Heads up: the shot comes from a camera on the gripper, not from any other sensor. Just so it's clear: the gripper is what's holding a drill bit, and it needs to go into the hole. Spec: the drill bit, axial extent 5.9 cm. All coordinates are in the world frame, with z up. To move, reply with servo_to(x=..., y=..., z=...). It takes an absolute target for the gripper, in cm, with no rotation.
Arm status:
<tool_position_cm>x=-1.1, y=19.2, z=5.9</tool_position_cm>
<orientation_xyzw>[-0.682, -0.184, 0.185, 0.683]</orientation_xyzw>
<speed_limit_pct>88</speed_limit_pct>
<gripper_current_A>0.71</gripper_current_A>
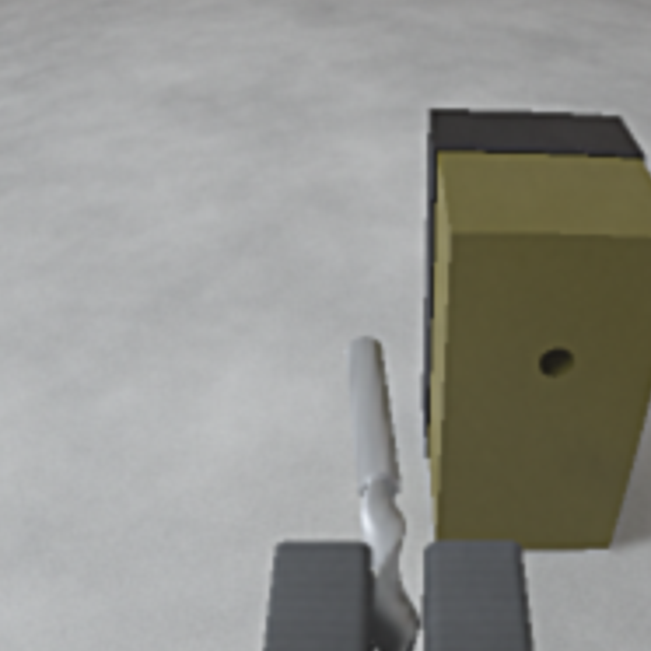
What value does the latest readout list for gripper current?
0.71 A

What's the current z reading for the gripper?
5.9 cm
